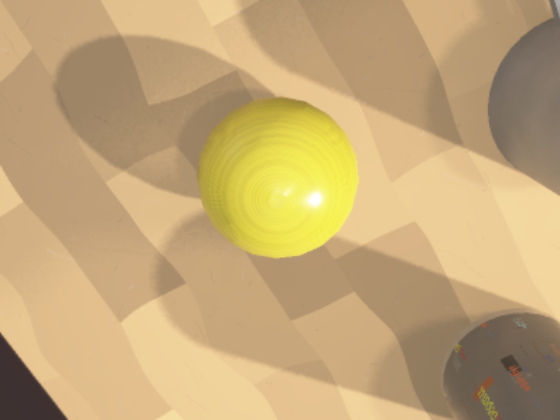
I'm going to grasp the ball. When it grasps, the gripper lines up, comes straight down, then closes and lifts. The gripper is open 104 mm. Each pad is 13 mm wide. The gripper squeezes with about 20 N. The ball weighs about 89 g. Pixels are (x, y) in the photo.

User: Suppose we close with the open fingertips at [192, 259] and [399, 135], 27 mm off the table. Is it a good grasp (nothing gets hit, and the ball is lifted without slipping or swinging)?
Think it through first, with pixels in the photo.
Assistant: Way in: clear.
The fingers overlap it by 38 mm from their tips.
Width at the pads: 63 mm
Once gripped, the pads press on it about 10° from head-on.
Weight: about 89 g
Center of mass: [277, 177], 13 mm horizontally from the middle of where it's gripped
The pads can hold that.
Answer: Yes
